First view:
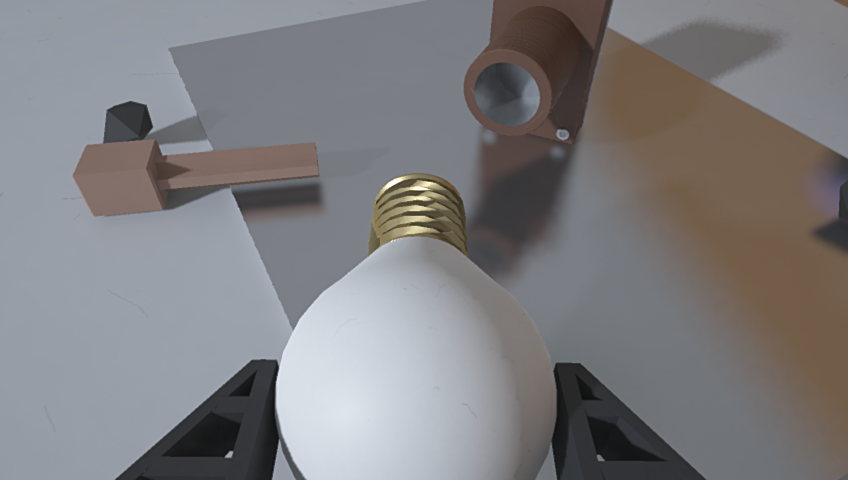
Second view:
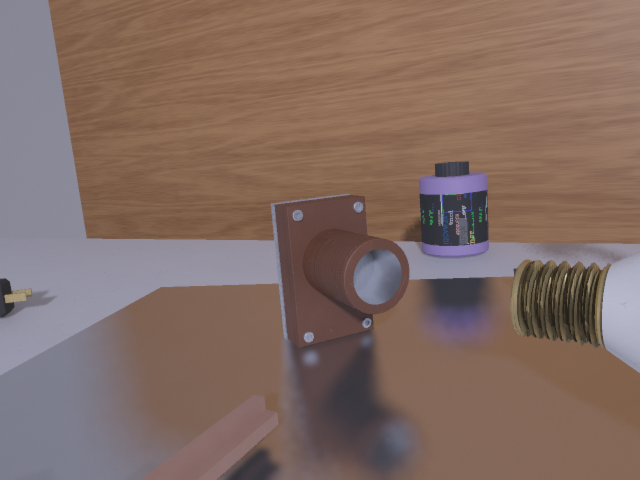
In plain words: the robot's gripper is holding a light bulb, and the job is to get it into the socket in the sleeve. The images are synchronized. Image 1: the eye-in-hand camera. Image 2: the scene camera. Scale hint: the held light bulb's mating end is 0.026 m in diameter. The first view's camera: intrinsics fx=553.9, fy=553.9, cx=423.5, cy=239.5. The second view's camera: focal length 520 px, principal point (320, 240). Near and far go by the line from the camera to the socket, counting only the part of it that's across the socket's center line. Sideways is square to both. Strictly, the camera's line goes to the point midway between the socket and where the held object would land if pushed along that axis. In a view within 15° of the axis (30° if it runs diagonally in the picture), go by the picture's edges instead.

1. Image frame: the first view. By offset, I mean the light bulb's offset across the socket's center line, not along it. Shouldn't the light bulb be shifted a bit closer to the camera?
No
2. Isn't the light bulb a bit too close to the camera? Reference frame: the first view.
Yes
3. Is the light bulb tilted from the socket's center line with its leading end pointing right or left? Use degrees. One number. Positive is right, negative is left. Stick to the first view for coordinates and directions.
-22
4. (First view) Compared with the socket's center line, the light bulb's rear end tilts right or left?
right
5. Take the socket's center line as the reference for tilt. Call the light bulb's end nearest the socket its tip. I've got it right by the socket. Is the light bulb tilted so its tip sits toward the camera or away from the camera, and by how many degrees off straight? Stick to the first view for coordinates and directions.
Tip away from the camera, 12°
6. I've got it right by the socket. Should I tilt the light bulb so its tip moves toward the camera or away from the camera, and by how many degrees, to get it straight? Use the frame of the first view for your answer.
Tip toward the camera, 12°
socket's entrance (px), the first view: (506, 95)
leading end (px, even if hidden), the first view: (418, 207)
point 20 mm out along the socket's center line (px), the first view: (488, 119)
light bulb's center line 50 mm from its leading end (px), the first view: (416, 356)
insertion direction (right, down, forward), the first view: [0.42, -0.62, 0.66]
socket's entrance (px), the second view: (378, 276)
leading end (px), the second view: (522, 297)
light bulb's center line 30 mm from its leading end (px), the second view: (627, 308)
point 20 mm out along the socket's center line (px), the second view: (402, 284)
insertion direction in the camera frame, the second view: [-0.43, -0.12, 0.89]
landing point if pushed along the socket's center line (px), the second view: (381, 258)
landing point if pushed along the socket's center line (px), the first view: (515, 76)
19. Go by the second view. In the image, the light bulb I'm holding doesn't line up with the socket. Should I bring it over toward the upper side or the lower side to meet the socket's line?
lower
